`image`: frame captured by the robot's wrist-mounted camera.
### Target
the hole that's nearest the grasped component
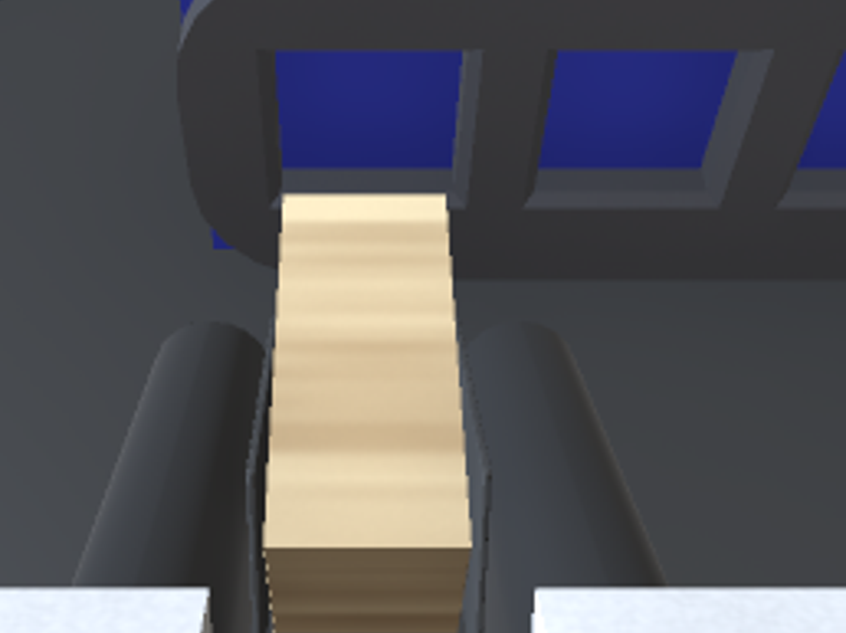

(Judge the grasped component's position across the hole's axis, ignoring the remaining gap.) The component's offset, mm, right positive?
-1 mm
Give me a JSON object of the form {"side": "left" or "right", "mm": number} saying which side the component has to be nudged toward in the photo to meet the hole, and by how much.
{"side": "right", "mm": 1}
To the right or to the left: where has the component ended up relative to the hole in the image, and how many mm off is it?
To the left, 1 mm
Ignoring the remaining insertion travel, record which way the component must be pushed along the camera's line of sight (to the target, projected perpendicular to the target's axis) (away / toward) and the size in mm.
Toward, 1 mm
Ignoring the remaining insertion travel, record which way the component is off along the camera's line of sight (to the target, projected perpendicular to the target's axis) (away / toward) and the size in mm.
Away, 1 mm
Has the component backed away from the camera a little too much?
Yes
